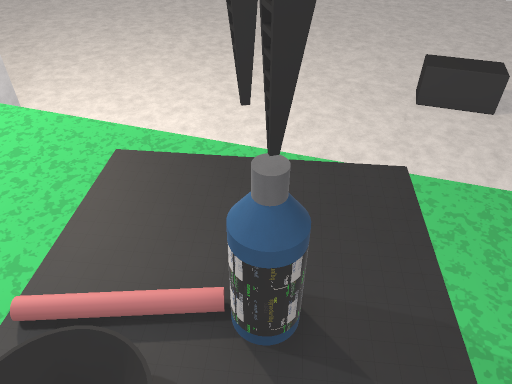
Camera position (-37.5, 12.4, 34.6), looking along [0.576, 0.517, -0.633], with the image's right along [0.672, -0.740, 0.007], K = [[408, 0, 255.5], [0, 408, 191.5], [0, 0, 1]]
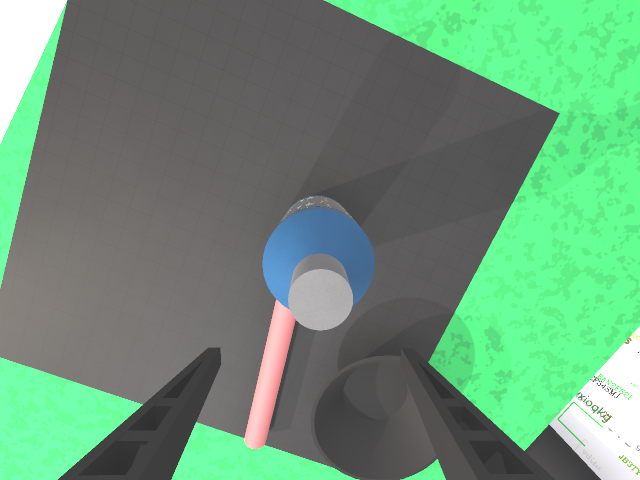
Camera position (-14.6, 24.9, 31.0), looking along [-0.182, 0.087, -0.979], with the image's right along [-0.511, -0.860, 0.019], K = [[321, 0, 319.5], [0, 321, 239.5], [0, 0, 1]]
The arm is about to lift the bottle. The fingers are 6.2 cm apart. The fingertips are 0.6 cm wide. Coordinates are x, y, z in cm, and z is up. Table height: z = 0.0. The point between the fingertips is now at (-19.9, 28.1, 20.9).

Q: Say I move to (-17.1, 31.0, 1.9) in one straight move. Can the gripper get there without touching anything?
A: No.

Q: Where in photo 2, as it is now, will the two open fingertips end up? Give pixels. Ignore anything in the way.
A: (235, 232) and (303, 233)

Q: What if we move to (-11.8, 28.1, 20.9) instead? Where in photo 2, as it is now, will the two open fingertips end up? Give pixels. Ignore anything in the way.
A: (66, 145) and (276, 149)

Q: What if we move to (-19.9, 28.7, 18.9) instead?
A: (222, 335) and (373, 336)

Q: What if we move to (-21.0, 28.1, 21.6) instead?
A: (235, 395) and (422, 395)

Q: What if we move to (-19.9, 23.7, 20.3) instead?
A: (330, 286) and (504, 287)

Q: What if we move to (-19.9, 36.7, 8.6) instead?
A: (171, 318) and (255, 318)

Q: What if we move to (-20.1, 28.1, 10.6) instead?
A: (266, 271) and (360, 272)

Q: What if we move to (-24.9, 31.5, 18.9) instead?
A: (235, 455) and (375, 455)
